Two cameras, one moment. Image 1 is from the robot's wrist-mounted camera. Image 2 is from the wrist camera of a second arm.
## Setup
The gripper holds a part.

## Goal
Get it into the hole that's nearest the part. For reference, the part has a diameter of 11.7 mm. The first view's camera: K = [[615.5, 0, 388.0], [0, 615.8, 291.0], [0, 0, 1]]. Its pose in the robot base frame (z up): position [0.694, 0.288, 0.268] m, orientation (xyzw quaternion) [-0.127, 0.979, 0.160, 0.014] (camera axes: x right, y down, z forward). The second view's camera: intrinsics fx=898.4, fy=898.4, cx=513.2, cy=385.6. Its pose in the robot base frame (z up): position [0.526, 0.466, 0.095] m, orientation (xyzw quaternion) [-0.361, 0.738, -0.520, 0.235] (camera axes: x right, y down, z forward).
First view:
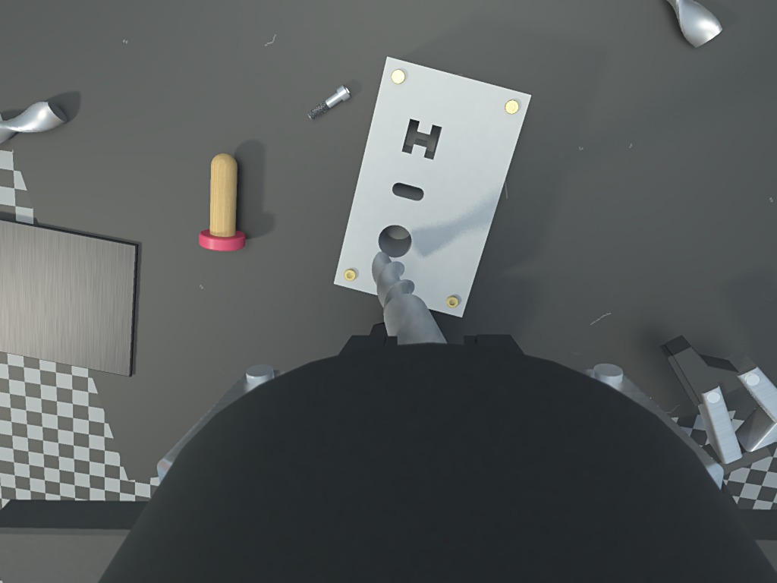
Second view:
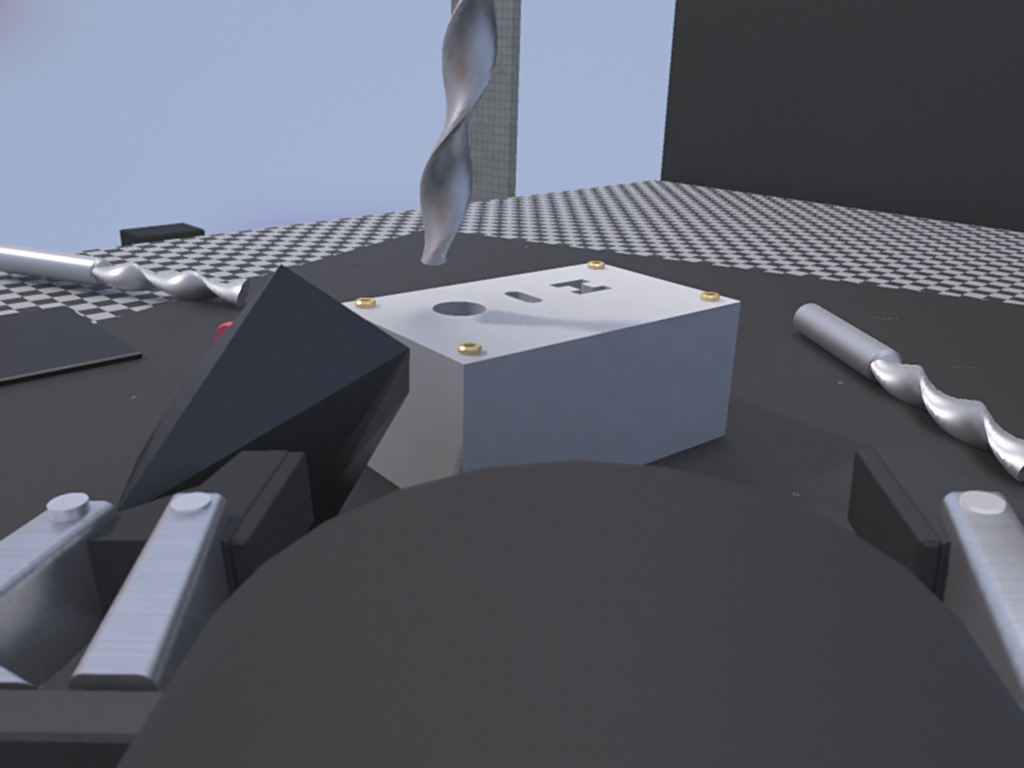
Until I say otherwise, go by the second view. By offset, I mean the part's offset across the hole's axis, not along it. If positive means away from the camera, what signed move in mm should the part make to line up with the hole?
+3 mm

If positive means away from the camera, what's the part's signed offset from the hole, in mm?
-3 mm

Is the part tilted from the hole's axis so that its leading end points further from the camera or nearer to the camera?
further

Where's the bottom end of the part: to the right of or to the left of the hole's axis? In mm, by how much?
left, 6 mm

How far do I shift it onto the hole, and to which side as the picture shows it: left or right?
6 mm to the right
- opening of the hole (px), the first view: [394, 241]
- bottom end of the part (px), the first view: [385, 265]
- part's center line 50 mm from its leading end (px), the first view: [398, 297]
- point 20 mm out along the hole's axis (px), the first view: [391, 254]
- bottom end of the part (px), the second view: [433, 259]
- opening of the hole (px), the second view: [459, 308]
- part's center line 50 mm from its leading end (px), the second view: [473, 30]
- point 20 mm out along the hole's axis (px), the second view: [460, 224]
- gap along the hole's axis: 12 mm
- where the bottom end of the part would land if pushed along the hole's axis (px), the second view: [433, 311]
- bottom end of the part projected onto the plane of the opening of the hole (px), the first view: [388, 256]

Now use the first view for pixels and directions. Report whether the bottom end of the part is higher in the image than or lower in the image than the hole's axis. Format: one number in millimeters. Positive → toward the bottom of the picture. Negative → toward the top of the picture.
6

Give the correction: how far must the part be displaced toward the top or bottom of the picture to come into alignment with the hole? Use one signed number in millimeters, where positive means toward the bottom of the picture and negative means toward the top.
-6 mm

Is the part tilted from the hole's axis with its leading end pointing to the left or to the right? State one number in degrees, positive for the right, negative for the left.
-8
